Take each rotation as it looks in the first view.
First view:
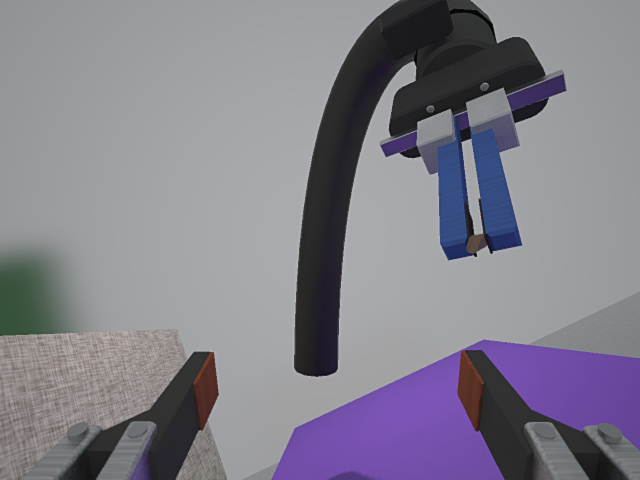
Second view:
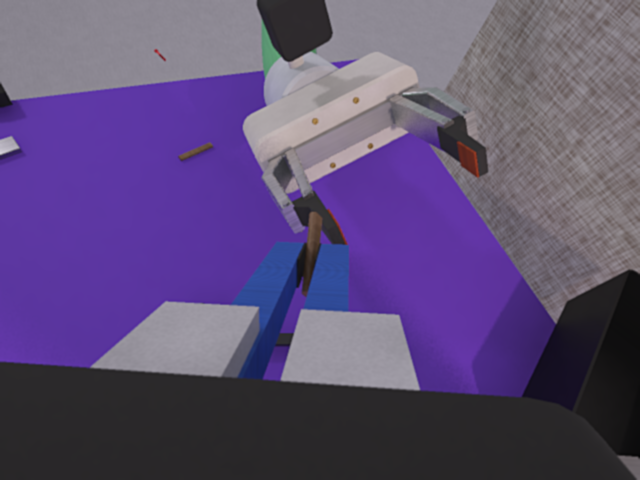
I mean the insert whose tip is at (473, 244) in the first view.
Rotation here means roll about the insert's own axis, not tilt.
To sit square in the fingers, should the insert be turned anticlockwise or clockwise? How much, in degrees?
30° anticlockwise
